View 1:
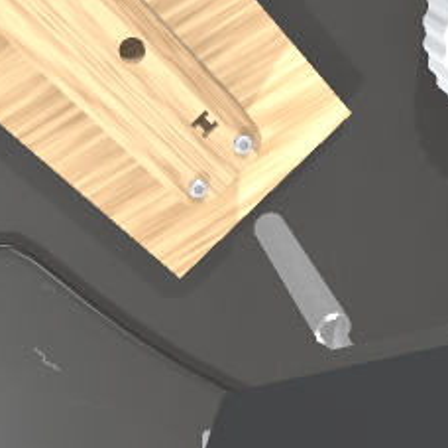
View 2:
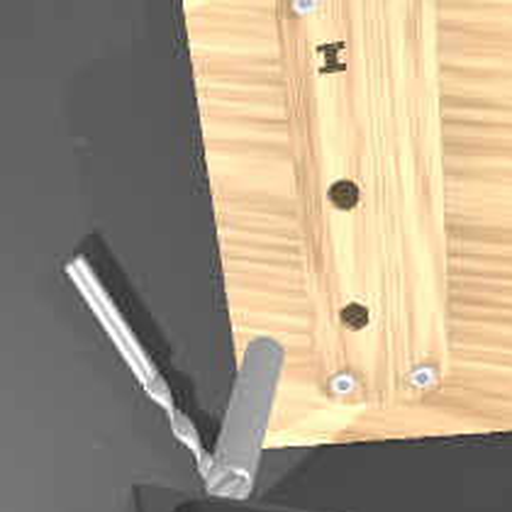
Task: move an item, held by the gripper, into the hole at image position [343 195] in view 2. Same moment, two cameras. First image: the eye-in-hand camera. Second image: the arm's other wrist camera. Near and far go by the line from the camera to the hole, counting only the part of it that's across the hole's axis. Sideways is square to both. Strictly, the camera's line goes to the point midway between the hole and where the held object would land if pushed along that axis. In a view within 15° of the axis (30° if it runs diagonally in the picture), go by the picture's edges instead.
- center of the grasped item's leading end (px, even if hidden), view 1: (268,225)
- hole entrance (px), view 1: (132,50)
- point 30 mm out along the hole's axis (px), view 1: (155,92)
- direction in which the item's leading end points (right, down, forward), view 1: [-0.26, -0.57, 0.78]
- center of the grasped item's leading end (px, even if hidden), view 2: (265,352)
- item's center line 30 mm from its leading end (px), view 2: (233,468)
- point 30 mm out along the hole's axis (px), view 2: (331,254)
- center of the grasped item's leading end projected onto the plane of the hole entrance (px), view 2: (320,150)
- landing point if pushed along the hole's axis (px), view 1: (169,68)

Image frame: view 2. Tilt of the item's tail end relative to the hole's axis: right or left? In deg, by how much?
0°

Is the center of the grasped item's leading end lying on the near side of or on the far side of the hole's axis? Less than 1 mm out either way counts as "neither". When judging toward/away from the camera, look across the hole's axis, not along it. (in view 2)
near side

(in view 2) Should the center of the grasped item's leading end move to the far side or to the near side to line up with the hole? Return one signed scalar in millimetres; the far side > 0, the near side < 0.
+8
